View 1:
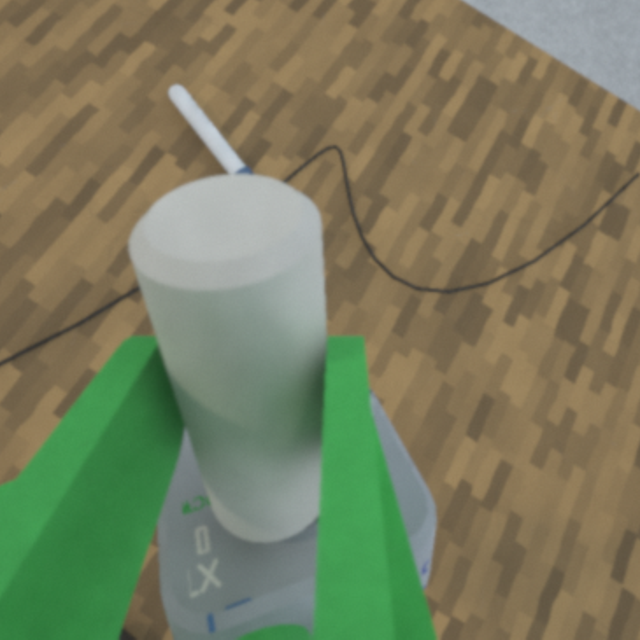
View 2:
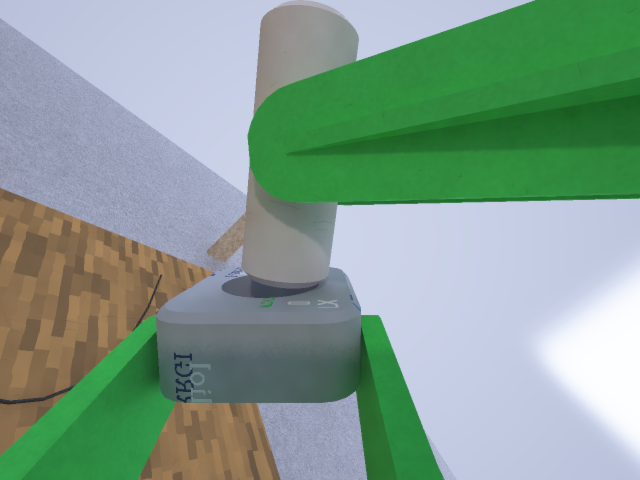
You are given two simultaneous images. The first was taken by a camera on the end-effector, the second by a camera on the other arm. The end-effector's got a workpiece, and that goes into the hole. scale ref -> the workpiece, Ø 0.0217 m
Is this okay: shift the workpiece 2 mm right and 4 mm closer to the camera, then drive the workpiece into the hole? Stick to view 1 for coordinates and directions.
No. That move goes the wrong way. Tilt the workpiece's tail end 2° right and 7° farther from the camera, pivoting on its tip. Move the workpiece 2 mm right and 4 mm farther from the camera. Then push it straight in.
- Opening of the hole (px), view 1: (284, 467)
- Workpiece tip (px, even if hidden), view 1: (272, 481)
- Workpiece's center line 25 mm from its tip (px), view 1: (256, 392)
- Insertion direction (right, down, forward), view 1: [0.01, 0.89, 0.45]
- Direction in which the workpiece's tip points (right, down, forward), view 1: [0.02, 0.82, 0.57]
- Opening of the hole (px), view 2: (271, 283)
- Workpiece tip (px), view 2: (285, 276)
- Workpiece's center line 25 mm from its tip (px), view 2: (295, 176)
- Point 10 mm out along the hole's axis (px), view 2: (270, 245)
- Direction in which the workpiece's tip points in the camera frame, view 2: [-0.12, 0.98, 0.16]
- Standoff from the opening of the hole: 3 mm
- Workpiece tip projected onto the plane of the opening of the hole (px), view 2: (285, 286)
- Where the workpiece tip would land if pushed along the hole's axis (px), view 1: (273, 490)
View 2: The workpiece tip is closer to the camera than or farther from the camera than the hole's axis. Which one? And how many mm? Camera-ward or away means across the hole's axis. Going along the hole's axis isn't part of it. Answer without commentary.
4 mm closer
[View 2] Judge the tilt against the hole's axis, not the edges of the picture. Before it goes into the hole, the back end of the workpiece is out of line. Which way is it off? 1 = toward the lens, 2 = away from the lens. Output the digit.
1
